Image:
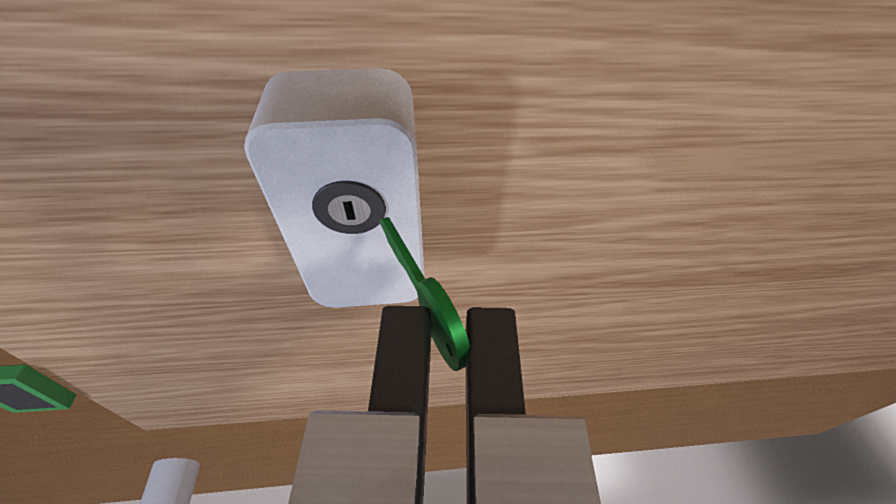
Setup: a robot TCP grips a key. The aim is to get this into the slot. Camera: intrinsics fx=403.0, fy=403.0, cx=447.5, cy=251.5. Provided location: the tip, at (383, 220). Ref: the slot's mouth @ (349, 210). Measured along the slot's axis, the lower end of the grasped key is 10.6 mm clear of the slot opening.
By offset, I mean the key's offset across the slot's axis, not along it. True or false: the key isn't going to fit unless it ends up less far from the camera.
False
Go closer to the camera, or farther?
Farther.
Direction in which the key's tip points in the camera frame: [-0.46, -0.69, 0.55]
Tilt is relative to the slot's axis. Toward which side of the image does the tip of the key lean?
Left
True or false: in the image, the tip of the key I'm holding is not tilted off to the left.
False
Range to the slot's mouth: 14.3 cm
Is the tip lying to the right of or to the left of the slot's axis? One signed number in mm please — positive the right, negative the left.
+11.1
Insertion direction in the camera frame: [-0.10, -0.77, 0.64]
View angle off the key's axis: 47.9 degrees
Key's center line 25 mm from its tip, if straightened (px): (382, 284)
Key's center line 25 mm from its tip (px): (416, 278)
